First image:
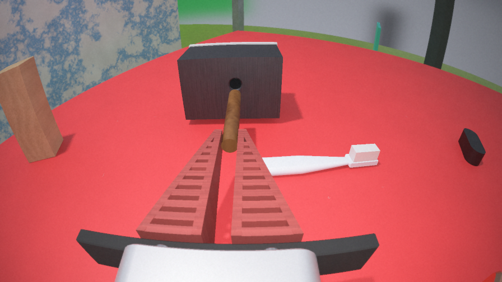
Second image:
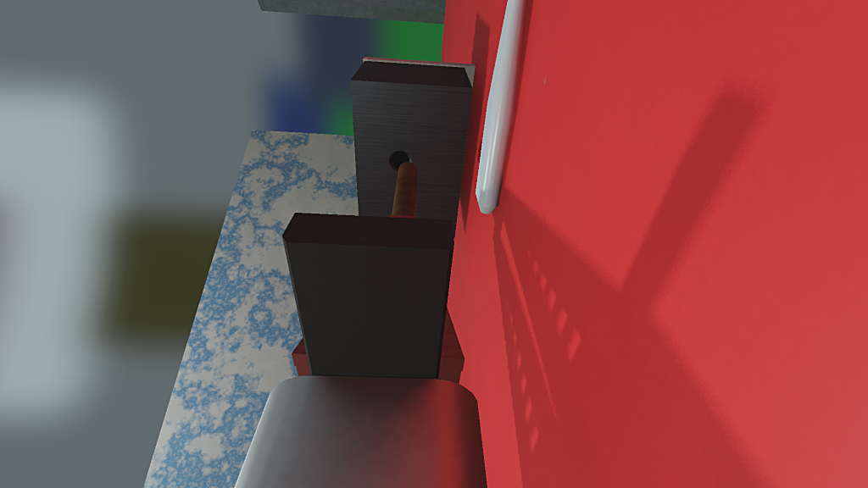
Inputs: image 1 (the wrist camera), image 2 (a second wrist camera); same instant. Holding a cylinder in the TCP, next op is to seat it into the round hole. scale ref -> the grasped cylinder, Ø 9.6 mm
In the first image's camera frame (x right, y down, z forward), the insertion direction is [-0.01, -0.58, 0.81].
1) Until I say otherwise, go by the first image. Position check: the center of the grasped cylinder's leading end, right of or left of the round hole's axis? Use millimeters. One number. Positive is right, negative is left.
0.7
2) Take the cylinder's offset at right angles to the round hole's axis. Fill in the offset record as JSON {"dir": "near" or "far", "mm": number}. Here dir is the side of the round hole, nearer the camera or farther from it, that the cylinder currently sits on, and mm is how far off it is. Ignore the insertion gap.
{"dir": "far", "mm": 4.5}
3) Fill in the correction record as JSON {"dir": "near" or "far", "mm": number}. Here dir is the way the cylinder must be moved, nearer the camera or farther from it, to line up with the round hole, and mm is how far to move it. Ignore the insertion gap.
{"dir": "near", "mm": 4.5}
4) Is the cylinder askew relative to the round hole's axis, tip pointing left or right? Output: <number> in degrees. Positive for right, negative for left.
0.0
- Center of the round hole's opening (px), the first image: (235, 84)
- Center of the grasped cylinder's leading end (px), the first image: (235, 95)
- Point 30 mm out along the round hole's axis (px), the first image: (233, 99)
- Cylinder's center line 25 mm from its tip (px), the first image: (233, 109)
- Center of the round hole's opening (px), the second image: (400, 161)
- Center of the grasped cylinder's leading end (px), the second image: (408, 170)
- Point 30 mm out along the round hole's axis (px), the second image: (396, 187)
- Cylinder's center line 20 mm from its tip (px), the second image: (406, 189)
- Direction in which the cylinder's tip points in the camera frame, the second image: [-0.01, -0.58, 0.81]
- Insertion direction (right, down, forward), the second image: [-0.01, -0.58, 0.81]
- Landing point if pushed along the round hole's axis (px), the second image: (409, 161)
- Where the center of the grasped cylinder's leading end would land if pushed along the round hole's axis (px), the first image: (235, 89)
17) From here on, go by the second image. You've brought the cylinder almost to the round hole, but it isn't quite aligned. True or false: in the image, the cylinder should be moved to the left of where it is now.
True
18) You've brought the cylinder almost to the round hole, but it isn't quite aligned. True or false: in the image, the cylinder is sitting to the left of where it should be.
False
